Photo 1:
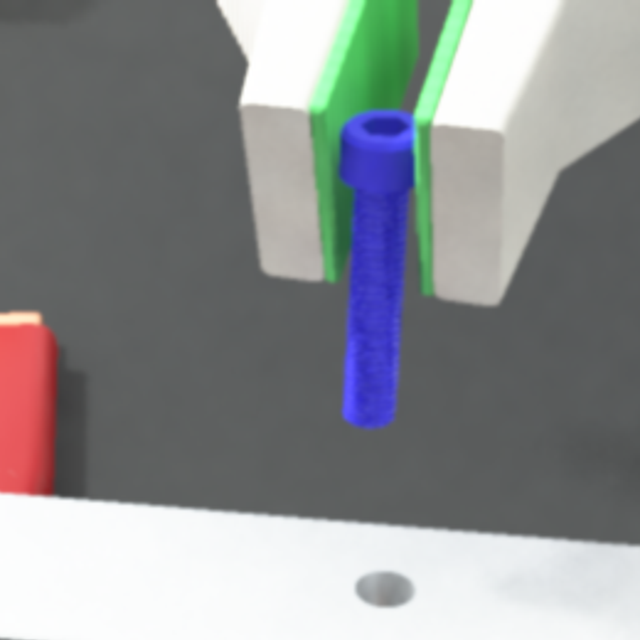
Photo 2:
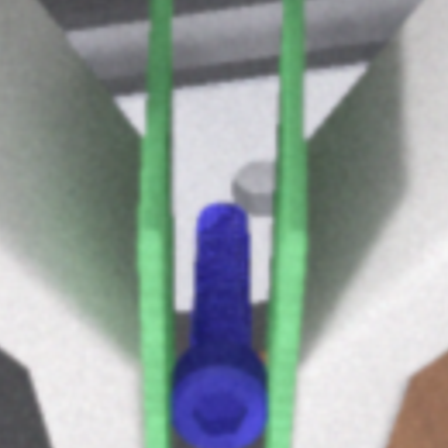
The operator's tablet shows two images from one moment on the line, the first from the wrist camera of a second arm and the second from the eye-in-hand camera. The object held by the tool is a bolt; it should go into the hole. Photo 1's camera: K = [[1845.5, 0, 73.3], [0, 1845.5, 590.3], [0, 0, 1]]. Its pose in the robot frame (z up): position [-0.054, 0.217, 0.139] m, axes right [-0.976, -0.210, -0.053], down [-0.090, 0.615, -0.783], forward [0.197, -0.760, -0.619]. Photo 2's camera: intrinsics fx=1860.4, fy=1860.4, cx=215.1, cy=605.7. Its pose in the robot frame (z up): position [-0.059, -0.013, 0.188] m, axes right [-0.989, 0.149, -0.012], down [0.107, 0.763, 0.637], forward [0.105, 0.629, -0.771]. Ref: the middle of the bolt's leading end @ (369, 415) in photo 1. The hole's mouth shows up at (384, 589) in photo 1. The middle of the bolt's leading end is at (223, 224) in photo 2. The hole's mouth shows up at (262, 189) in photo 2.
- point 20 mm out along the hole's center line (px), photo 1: (396, 421)
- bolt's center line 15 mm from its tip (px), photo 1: (376, 278)
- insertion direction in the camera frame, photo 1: [0.05, 0.78, 0.62]
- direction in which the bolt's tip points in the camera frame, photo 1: [0.05, 0.78, 0.62]
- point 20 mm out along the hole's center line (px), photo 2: (263, 294)
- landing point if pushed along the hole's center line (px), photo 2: (224, 139)
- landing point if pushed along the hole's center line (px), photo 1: (361, 553)

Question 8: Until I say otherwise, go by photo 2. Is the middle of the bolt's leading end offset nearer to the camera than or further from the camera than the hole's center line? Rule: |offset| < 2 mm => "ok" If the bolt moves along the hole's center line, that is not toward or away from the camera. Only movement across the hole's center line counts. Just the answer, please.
nearer

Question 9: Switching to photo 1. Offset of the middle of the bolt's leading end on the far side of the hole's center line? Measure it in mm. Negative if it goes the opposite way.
5.7

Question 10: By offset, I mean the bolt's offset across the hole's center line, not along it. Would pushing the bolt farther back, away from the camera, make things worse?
Yes
